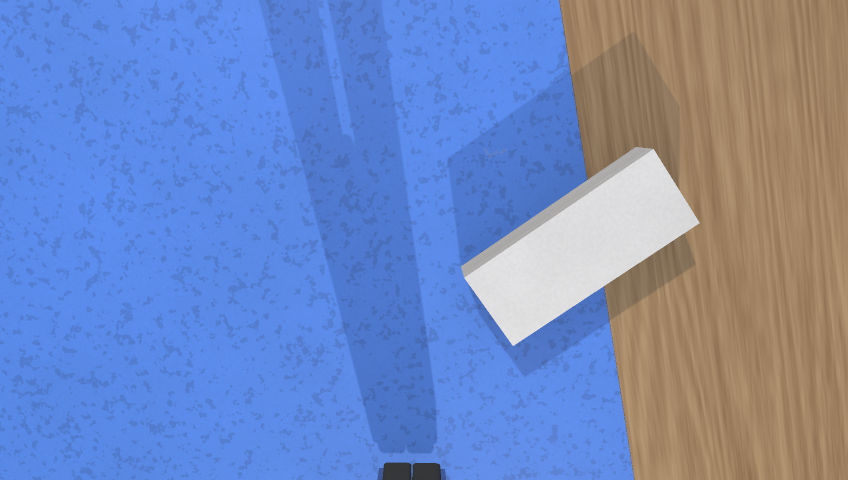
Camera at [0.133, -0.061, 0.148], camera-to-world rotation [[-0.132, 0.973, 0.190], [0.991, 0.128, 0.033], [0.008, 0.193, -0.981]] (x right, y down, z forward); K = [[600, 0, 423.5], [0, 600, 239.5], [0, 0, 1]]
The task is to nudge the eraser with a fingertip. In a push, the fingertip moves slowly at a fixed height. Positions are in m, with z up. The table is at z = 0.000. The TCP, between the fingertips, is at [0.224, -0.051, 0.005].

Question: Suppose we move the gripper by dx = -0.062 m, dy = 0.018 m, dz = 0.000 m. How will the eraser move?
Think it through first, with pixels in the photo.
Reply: The push goes from [411, 477] to [516, 260].
In the photo, it goes mostly up.
The center of mass is at [574, 245].
The push's line passes left of the center of mass.
Pushing up, left of the center of mass, turns it clockwise.
Answer: It slides, and turns clockwise by about 10° (seen from above).
